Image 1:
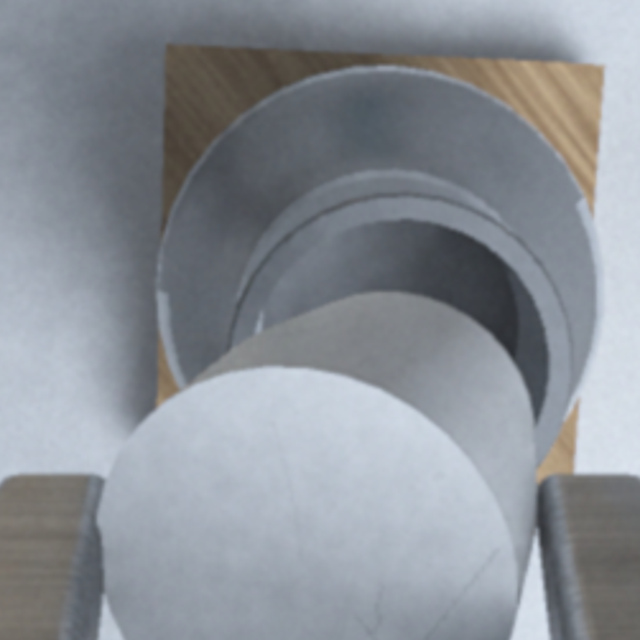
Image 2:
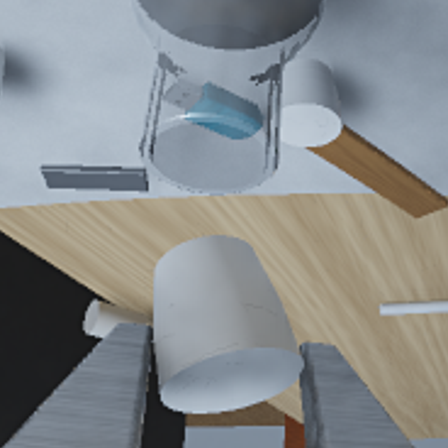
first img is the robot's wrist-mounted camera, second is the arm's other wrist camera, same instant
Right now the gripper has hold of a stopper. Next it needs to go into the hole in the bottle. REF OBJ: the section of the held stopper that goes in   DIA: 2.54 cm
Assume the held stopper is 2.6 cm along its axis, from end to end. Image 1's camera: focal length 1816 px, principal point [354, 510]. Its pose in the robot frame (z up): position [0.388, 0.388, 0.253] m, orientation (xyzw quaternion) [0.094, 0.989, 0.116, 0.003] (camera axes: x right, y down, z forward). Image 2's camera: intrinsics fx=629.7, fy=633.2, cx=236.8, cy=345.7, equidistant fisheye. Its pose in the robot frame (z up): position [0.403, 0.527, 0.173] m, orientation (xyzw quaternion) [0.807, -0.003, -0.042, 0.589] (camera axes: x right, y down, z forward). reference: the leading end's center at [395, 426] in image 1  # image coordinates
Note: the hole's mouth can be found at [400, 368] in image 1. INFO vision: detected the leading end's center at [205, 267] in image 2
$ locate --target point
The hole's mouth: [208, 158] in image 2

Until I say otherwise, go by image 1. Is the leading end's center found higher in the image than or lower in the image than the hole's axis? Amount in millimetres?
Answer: 0.2 mm lower
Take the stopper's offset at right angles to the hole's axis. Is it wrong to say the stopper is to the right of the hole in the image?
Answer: Yes
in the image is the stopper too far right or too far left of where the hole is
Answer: too far left
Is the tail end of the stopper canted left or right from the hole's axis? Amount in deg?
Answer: 15° left
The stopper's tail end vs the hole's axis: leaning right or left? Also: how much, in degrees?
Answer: 15° left
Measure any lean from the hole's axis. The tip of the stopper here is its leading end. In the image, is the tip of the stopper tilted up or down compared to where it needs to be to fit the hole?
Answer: up
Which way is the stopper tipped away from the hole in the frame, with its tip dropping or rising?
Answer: rising
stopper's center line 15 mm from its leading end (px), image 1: [344, 505]
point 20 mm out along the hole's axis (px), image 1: [411, 408]
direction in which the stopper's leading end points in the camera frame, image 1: [0.24, -0.39, 0.89]
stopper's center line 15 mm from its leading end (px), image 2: [220, 332]
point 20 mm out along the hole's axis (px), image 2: [200, 239]
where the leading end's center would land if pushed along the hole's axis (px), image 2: [215, 158]
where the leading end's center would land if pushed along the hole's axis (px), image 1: [383, 371]
